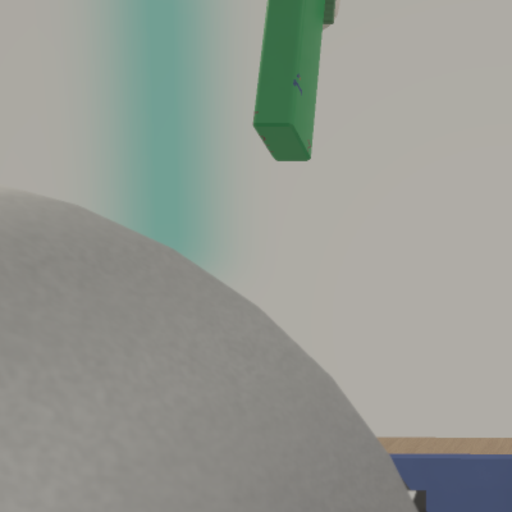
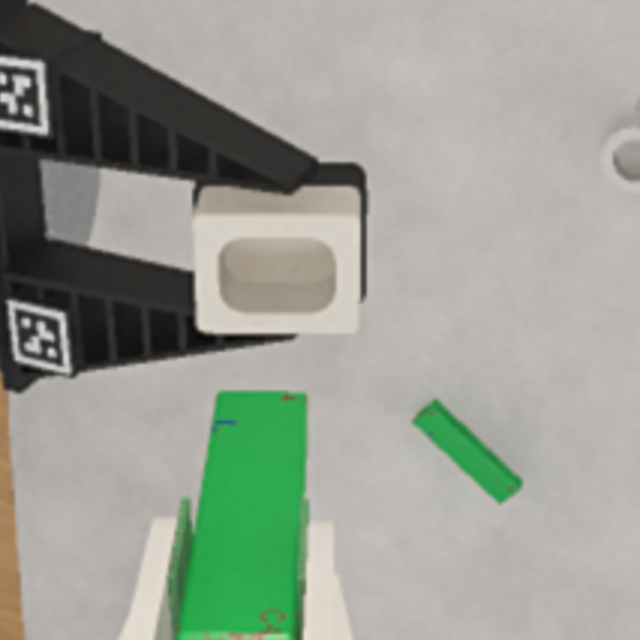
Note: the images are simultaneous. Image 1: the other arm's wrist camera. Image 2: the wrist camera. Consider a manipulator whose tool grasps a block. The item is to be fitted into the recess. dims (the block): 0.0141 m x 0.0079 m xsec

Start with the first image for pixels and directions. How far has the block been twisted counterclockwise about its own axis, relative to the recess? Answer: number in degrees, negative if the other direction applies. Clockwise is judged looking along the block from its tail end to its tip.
0
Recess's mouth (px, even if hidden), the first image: (258, 378)
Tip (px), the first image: (282, 144)
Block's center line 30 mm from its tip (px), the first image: (295, 18)
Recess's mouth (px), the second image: (277, 276)
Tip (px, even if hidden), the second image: (262, 411)
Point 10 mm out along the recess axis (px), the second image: (274, 300)
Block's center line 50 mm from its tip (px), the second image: (240, 626)
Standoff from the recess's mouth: 47.5 mm
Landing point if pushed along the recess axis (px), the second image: (277, 276)
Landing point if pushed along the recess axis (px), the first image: (258, 378)
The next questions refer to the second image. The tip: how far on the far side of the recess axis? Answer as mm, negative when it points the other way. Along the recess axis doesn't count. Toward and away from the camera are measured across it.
0.0
